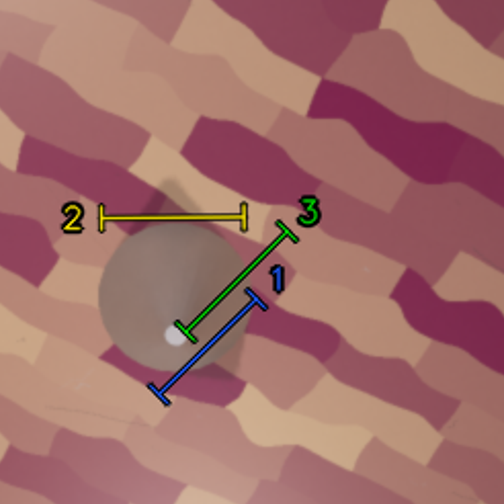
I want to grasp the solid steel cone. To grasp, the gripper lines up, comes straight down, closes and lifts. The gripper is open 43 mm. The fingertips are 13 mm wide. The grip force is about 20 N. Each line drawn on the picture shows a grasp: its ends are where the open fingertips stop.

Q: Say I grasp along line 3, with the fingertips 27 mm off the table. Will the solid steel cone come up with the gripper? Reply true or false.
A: false
